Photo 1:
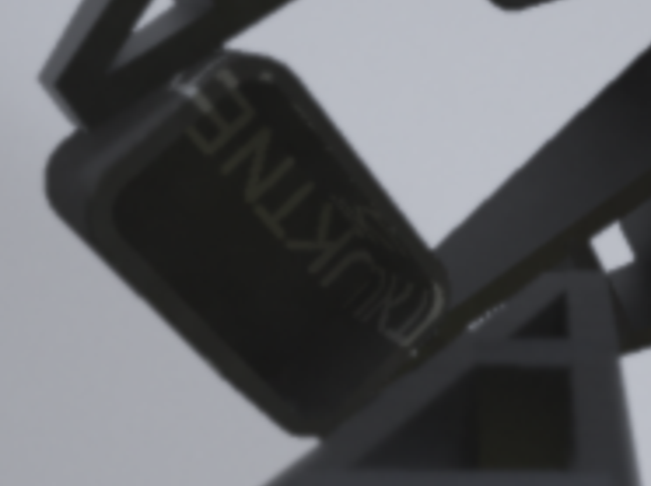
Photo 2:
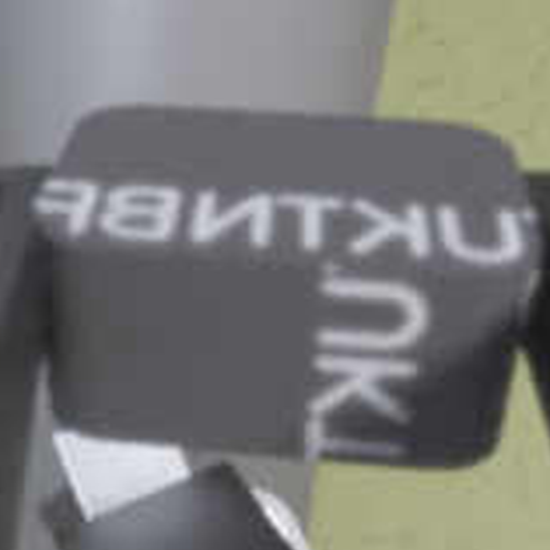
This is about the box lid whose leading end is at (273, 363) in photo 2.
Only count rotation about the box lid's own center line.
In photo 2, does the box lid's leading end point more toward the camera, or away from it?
away
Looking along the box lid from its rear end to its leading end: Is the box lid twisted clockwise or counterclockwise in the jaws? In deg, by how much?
clockwise, 7°
